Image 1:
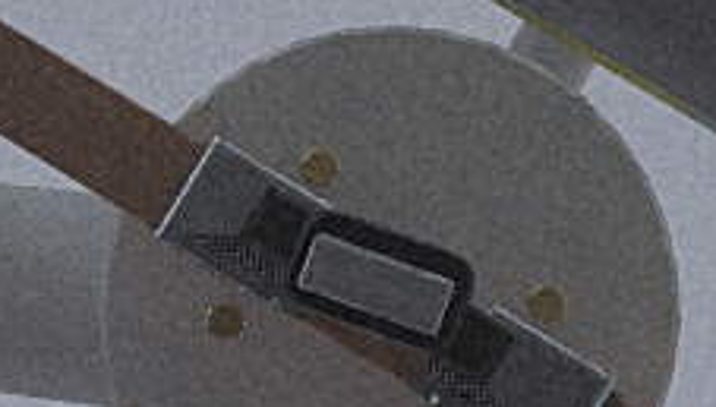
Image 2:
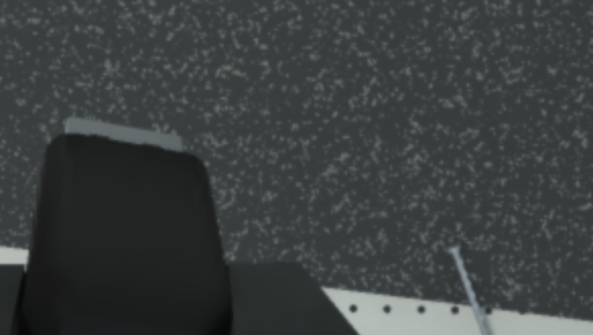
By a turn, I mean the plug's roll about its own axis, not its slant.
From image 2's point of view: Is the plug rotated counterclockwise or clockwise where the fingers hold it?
Clockwise
